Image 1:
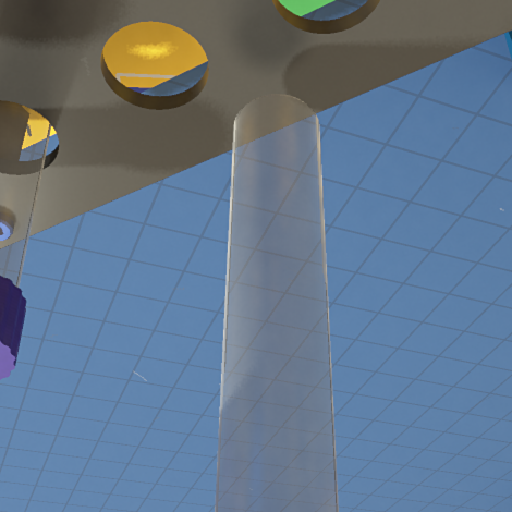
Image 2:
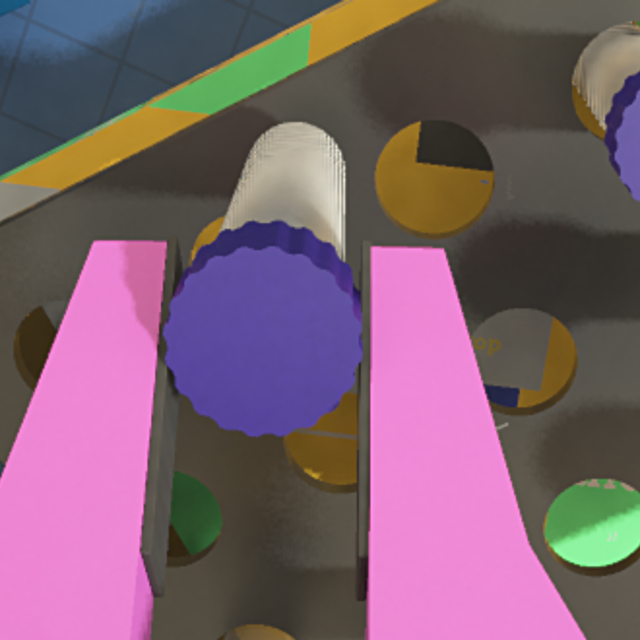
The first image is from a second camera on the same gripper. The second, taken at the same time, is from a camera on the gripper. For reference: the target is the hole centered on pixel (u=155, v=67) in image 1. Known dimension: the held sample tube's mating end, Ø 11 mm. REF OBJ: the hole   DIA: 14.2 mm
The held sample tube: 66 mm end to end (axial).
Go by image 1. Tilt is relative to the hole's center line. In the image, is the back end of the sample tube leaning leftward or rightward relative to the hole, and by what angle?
Leftward, 2°
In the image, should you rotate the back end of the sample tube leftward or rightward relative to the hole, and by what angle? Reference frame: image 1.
Rightward, 2°
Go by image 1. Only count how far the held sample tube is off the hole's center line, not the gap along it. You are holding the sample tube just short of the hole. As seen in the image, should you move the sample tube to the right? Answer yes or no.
No
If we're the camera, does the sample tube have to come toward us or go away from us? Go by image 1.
toward us
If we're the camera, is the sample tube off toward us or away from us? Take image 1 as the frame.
away from us
